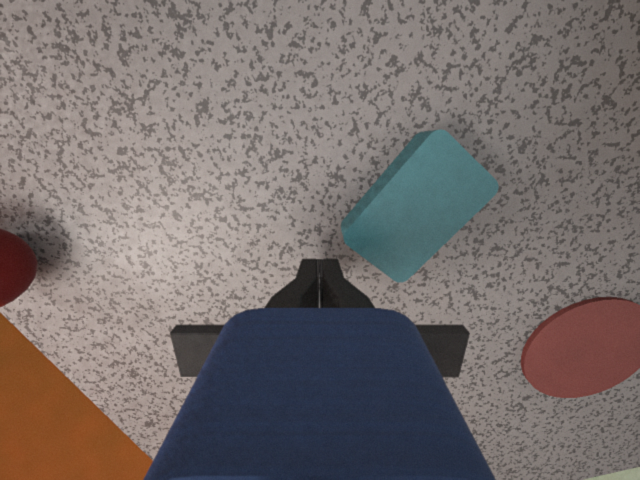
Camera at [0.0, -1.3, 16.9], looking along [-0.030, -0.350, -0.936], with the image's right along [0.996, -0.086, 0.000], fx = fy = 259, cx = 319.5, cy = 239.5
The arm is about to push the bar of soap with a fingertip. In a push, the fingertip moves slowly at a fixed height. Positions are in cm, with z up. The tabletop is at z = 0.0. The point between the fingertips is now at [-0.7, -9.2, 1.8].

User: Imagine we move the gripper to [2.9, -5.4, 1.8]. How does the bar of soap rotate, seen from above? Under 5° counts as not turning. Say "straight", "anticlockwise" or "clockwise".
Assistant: clockwise
